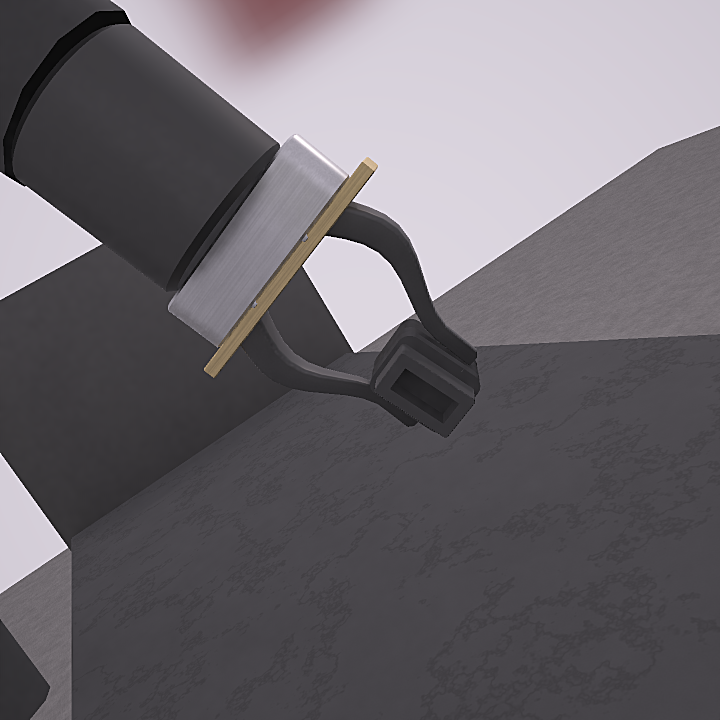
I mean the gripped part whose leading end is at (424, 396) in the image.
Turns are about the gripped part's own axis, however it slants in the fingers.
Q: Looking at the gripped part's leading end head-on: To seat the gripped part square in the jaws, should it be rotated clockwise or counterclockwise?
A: clockwise

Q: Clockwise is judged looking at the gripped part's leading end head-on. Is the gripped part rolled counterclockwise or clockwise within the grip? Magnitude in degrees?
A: 5 degrees counterclockwise

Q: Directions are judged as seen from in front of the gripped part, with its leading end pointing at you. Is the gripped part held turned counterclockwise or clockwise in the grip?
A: counterclockwise
